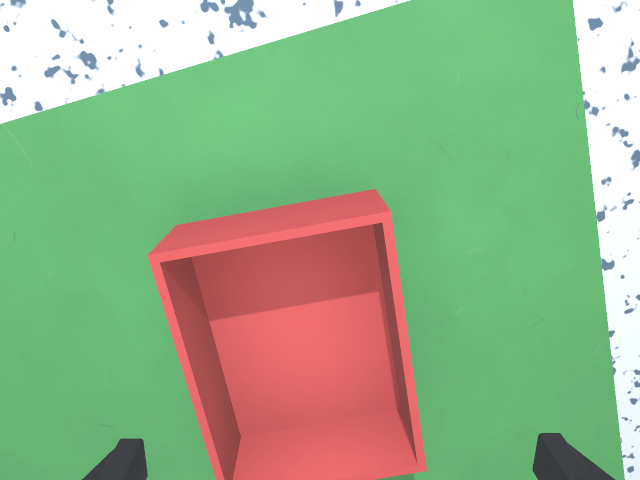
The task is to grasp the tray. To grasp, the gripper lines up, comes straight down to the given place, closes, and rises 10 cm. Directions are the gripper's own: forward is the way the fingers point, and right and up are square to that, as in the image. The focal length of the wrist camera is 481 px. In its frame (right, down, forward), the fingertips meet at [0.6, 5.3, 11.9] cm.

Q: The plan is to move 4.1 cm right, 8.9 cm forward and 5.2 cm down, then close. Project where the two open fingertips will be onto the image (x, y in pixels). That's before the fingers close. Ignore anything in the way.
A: [310, 405] and [518, 403]

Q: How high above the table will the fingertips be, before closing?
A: 4.2 cm

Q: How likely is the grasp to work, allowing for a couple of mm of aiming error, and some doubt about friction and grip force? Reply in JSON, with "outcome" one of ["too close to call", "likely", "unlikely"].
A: {"outcome": "too close to call"}

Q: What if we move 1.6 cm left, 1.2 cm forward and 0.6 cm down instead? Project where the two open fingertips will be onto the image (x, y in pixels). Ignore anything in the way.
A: [103, 445] and [455, 440]

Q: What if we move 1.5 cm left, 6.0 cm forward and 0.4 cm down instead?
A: [158, 347] and [420, 345]

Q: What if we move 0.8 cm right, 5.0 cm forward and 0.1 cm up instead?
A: [214, 349] and [491, 347]

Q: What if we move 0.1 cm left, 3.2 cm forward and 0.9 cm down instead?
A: [177, 405] and [481, 401]

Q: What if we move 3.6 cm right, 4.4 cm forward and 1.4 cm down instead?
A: [298, 396] and [575, 393]
